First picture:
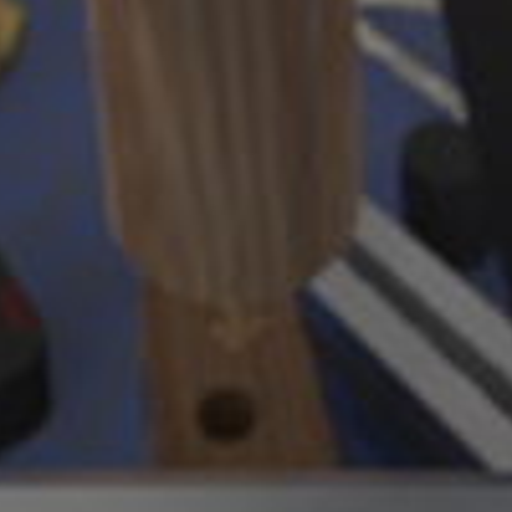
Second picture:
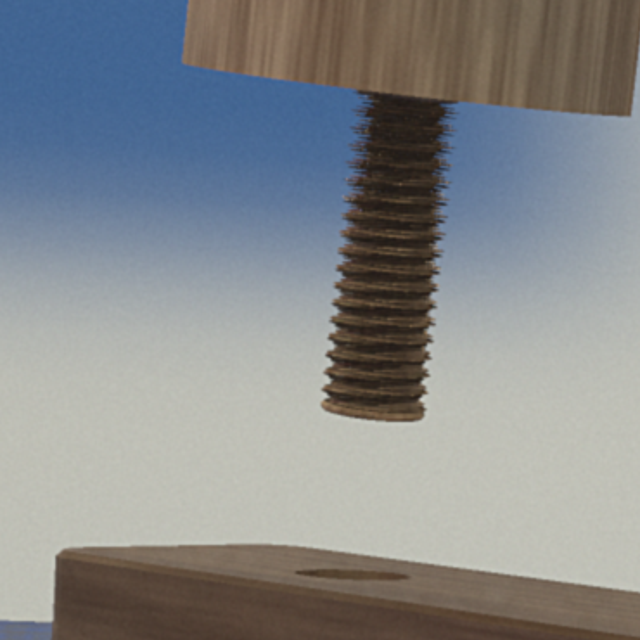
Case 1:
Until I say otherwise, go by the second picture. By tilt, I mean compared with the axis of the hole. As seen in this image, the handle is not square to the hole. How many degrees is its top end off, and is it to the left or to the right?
3 degrees, to the right
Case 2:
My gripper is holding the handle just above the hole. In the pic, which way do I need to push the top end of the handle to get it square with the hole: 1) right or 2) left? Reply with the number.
2
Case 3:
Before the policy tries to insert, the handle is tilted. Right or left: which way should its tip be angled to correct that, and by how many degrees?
Right, 3 degrees
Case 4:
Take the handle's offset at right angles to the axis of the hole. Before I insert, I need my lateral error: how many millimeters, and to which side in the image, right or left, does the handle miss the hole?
1 mm, right
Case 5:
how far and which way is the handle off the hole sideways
1 mm right
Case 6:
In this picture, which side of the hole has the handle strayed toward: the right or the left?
It has strayed toward the right.
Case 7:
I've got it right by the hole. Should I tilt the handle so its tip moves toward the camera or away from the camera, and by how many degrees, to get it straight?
Tip toward the camera, 6°
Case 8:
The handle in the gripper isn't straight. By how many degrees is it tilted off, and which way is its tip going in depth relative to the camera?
6°, tip away from the camera
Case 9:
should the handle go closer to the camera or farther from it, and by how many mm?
closer to the camera, 4 mm
